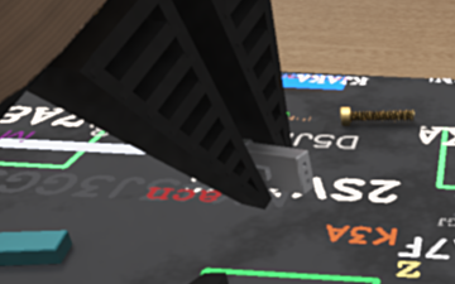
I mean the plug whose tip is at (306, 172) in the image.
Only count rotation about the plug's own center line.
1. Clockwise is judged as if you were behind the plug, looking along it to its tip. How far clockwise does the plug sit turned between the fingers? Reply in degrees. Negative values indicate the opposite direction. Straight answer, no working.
-26
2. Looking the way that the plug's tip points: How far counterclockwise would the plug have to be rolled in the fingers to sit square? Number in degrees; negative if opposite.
-26
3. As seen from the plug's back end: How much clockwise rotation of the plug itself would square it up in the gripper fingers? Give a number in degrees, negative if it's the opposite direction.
+26
